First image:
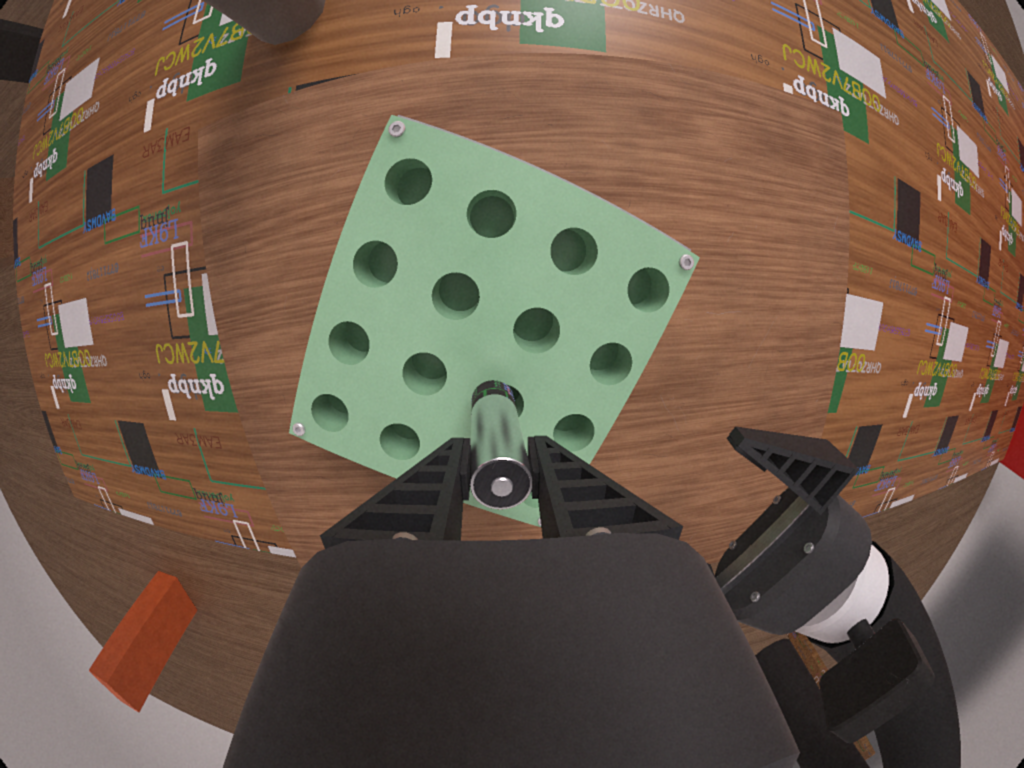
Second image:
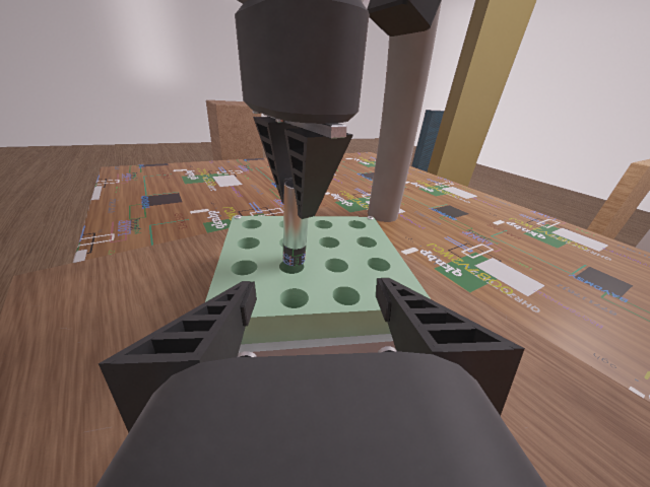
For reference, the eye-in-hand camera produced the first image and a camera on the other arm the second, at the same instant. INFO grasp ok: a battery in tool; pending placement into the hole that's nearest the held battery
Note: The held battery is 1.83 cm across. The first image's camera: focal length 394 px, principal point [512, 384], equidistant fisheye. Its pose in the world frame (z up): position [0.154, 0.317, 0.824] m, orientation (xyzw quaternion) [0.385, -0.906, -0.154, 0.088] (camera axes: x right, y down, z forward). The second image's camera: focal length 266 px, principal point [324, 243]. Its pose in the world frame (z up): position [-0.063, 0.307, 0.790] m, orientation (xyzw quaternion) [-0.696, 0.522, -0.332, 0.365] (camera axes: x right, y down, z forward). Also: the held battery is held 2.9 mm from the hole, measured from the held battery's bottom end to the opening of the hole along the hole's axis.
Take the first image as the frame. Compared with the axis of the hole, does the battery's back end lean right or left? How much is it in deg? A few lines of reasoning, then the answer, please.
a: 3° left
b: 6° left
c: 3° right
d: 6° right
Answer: Tip at [492, 399]
50 mm back along its center line: [498, 459]
If it were straight, that would be at [492, 459]
The difference has a component of 6.9 px right
At about 3.12 px/mm, that's 6.9 / 3.12 = 2.2 mm
Its back end leans asin(2.2 / 50) = 3° that way, so its tip points left
Answer: c
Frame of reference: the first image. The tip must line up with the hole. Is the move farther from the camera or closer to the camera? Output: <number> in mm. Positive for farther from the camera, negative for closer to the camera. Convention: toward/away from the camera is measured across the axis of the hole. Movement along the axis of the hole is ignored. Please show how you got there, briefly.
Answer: The first image: tip at [492, 399], hole at [501, 405]
The second image: tip at [293, 259], hole at [291, 266]
Let g be the gap along the axis, d the offset away from the first image's camera, and s the offset to the right in the first image
s ≈ -4.0 mm
In the first image it looks -2.5 mm out along the axis: 0.4 g + 0.92 d + 0.03 s = -2.5
In the second image it looks 5.5 mm out along the axis: 0.81 g - 0.27 d - 0.52 s = 5.5
Solving: g = 2.9 mm, d = -3.9 mm
Answer: +3.9
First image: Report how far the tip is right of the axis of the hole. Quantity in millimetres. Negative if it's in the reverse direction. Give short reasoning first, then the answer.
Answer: Tip at [492, 399], hole at [501, 405]
Gap along the axis ≈ 2.9 mm
Pushed straight in, it lands at [492, 397]
Its miss has a component of 9.0 px left
Scale that way ≈ 2.25 px/mm
Offset = 9.0 / 2.25 = 4.0 mm
Answer: -4.0
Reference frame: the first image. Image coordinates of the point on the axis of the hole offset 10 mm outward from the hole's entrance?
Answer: [502, 414]
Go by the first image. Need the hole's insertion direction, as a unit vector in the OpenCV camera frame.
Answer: [-0.04, -0.35, 0.94]
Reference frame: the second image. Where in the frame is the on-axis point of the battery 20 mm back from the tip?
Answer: [294, 238]
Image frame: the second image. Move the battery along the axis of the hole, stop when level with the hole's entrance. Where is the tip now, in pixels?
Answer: [293, 262]
